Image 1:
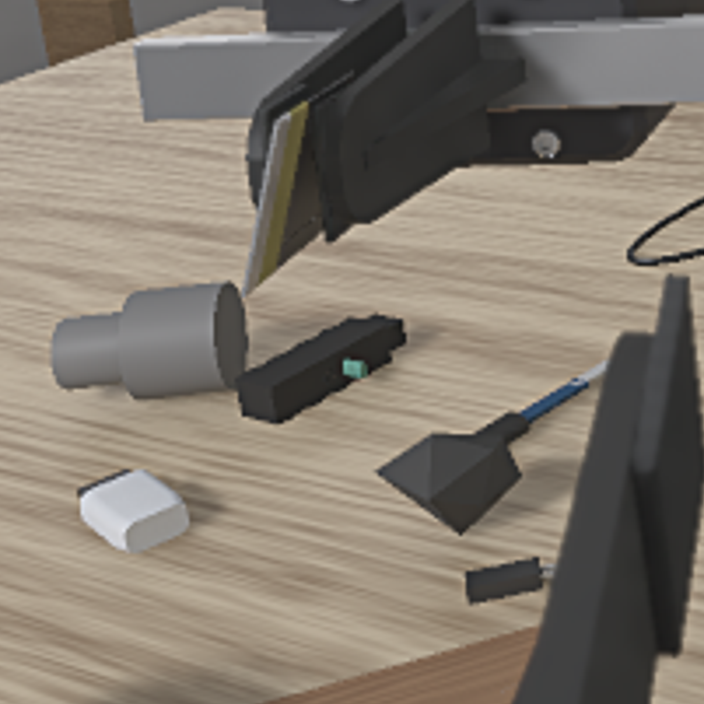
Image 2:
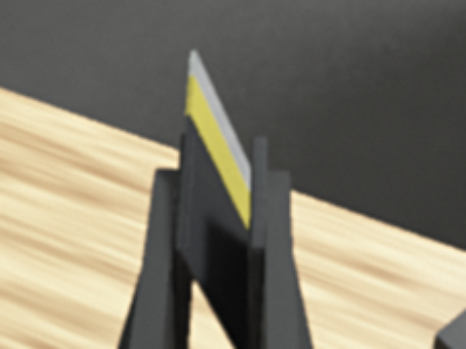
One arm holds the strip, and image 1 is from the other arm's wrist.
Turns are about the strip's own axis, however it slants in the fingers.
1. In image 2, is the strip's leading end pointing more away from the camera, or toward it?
Away

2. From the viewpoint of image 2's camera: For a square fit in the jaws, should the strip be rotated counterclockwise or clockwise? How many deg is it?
Clockwise, 18°

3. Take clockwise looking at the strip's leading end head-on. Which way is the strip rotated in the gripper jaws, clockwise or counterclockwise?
Clockwise
